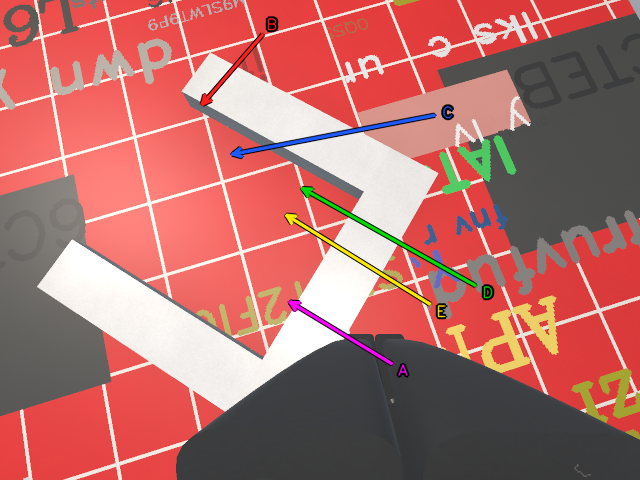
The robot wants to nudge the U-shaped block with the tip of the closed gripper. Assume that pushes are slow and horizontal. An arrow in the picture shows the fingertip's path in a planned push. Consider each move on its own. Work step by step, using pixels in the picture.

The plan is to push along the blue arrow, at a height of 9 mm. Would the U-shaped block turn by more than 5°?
Center of mass: (268, 246)
Path: (434, 115) to (233, 154)
Looking along the push, its line passes 48 mm right of the center of mass.
Pushing on the right turns it counterclockwise.
Answer: Yes

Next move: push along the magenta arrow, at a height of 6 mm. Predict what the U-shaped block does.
Center of mass: (268, 246)
Path: (391, 363) to (290, 302)
Looking along the push, its line passes 16 mm left of the center of mass.
Pushing on the left turns it clockwise.
Answer: It slides, and turns clockwise by about 10° (seen from above).
